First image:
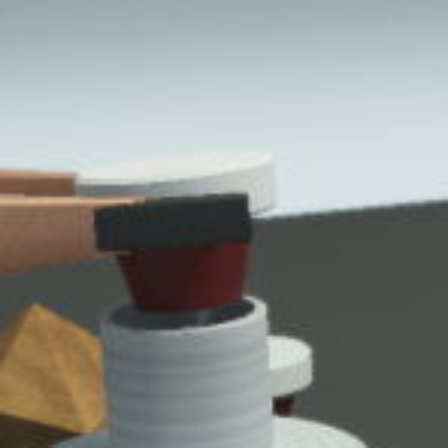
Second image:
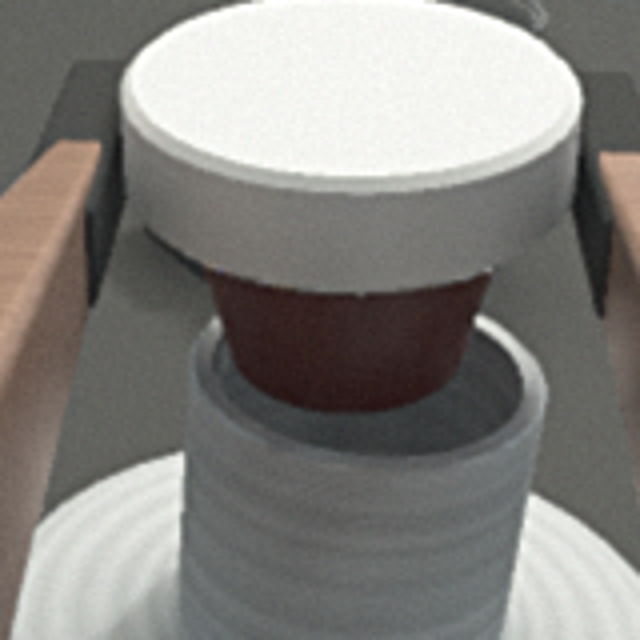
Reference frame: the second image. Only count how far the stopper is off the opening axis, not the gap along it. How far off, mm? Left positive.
2.4 mm
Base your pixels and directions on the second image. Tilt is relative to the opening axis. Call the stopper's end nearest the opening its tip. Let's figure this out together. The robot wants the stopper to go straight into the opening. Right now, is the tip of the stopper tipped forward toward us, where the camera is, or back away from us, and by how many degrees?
Back away from us, 3 degrees.
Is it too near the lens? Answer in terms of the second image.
No
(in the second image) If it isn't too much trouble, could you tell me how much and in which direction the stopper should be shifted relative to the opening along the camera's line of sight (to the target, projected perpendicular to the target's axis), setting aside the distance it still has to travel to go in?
1.5 mm toward the camera
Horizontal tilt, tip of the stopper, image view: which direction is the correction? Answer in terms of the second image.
Left
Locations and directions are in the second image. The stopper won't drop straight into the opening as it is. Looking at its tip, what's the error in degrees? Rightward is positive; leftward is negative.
+4°
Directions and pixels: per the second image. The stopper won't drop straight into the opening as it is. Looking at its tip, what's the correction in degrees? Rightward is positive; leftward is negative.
-4°
